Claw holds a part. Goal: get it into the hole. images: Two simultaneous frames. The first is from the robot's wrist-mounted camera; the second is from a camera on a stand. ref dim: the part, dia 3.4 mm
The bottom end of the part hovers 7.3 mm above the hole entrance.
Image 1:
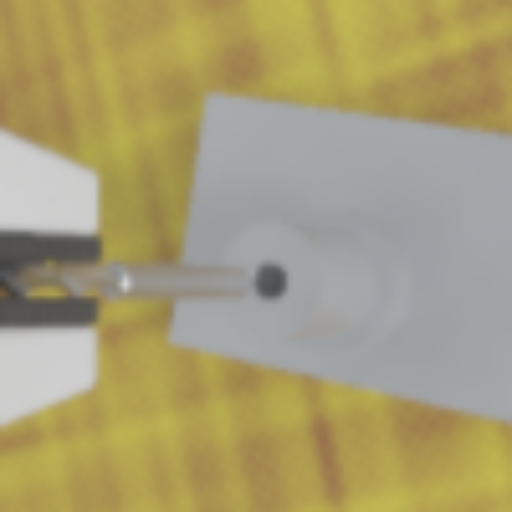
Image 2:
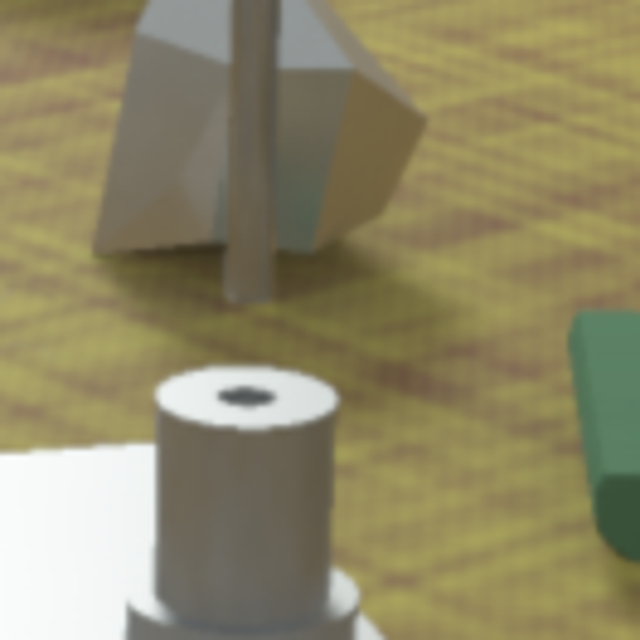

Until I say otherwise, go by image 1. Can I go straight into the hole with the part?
Yes. It's lined up and straight, so push it straight in.
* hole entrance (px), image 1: (269, 281)
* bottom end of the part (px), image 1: (239, 282)
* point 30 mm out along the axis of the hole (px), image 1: (123, 280)
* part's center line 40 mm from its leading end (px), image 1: (13, 278)
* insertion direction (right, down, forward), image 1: [0.62, 0.01, 0.79]
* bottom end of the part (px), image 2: (249, 298)
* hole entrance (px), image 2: (246, 396)
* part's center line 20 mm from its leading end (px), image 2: (255, 24)
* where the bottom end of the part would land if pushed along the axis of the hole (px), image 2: (247, 395)
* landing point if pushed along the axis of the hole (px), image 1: (271, 283)

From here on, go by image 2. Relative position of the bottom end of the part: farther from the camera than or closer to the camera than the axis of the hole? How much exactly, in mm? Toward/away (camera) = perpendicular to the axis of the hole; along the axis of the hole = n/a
0 mm
